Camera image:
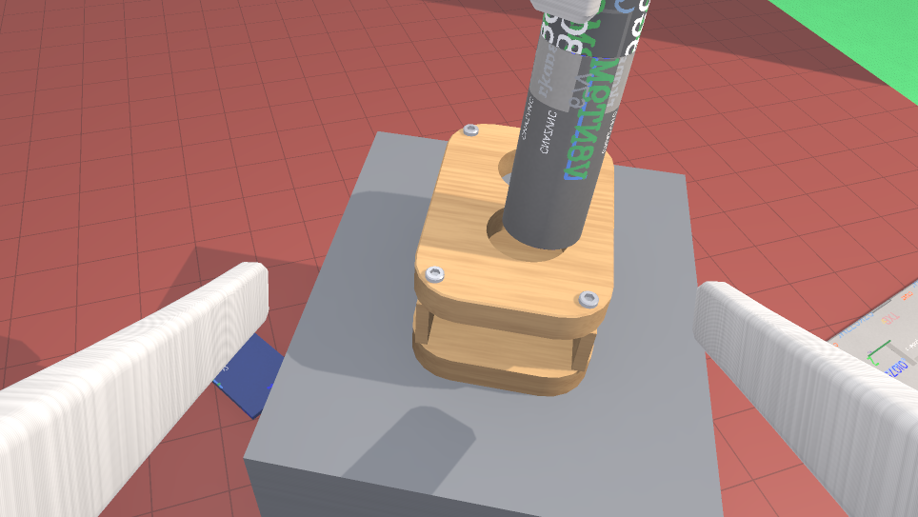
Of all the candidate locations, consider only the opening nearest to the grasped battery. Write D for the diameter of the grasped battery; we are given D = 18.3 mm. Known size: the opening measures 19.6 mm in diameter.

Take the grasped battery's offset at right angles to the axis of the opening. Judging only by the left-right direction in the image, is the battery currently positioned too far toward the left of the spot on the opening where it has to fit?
No

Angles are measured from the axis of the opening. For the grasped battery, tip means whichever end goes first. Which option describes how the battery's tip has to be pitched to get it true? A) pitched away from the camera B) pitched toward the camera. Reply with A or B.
A

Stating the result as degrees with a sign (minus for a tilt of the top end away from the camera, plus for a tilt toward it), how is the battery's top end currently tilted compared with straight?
-7°

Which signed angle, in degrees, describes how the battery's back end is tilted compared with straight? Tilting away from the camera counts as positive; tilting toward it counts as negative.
+7°

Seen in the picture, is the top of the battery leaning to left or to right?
right
